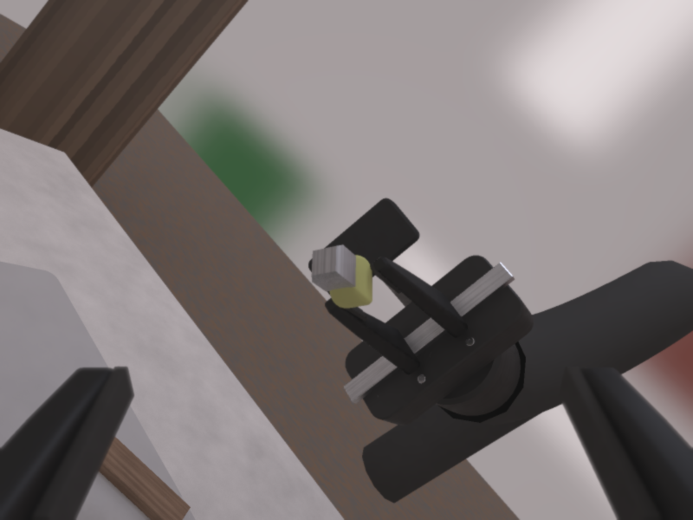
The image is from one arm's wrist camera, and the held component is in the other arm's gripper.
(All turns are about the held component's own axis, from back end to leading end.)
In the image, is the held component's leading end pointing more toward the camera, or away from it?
toward
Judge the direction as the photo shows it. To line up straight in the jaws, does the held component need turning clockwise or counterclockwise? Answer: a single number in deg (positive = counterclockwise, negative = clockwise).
32
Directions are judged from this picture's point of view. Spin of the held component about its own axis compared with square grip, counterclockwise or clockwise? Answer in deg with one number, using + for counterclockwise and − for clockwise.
-32
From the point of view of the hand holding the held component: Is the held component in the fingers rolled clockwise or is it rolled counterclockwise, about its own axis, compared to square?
counterclockwise
